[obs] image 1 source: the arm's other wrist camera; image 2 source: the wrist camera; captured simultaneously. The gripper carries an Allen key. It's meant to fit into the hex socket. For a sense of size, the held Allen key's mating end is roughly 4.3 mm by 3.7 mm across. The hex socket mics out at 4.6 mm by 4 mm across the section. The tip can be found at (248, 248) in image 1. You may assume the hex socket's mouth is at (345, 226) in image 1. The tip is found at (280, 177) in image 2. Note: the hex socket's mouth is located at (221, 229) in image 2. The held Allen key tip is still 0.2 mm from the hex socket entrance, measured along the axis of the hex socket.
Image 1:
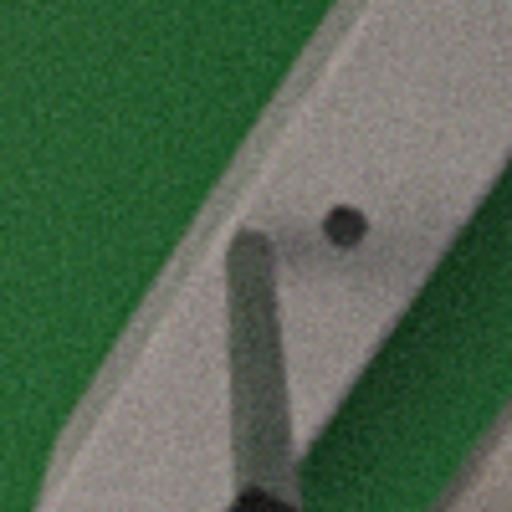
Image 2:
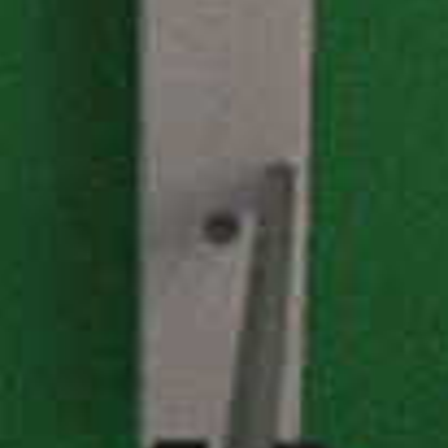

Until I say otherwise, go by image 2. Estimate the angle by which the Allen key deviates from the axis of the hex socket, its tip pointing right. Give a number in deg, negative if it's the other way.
+2.6
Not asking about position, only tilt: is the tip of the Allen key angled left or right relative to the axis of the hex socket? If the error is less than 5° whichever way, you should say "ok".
ok
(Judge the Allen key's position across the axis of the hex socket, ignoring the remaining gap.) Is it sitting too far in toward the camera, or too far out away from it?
Too far in toward the camera
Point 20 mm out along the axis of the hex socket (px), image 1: (351, 296)
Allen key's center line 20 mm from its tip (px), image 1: (254, 322)
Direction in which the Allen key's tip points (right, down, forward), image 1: [-0.05, -0.45, 0.89]
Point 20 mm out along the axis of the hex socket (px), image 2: (215, 298)
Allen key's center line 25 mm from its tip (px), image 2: (271, 263)
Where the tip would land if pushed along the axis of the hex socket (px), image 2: (280, 176)
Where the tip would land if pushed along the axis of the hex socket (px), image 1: (248, 247)
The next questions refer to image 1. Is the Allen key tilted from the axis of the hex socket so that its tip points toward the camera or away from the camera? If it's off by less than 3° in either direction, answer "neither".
neither
